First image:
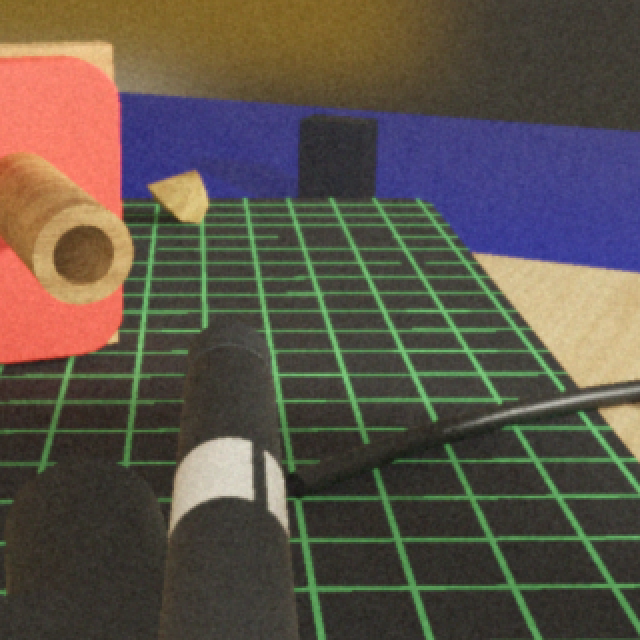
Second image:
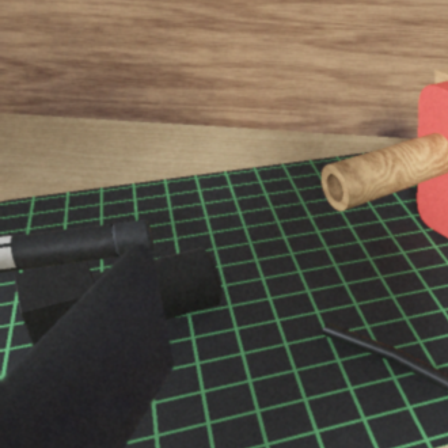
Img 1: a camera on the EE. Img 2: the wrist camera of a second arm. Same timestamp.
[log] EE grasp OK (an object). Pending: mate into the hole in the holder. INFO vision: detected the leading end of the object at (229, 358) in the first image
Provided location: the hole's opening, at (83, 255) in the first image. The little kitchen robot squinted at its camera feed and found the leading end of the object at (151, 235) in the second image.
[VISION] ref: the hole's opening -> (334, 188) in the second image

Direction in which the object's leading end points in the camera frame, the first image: [0.00, -0.25, 0.97]
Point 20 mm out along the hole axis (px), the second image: (295, 200)
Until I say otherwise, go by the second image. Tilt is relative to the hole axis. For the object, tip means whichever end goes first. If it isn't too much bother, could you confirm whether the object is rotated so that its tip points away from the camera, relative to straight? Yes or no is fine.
No
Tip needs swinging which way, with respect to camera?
Away from the camera.
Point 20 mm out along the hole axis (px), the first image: (110, 281)
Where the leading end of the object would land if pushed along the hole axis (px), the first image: (84, 229)
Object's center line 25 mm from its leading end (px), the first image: (229, 423)
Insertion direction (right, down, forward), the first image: [-0.36, -0.25, 0.90]
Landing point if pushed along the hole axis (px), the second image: (334, 177)
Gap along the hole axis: 82 mm
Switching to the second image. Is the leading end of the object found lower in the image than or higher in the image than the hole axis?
Higher
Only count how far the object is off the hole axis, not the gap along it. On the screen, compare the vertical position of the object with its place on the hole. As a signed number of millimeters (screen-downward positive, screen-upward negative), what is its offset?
-5 mm
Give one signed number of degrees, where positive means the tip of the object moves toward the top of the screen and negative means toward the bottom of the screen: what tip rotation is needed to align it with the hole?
11
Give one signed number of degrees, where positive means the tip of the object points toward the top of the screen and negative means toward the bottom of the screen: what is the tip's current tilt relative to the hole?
-11
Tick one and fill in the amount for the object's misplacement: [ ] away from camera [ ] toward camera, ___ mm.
Toward camera, 3 mm
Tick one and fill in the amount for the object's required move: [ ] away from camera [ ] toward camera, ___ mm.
Away from camera, 3 mm
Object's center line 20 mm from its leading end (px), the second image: (92, 243)
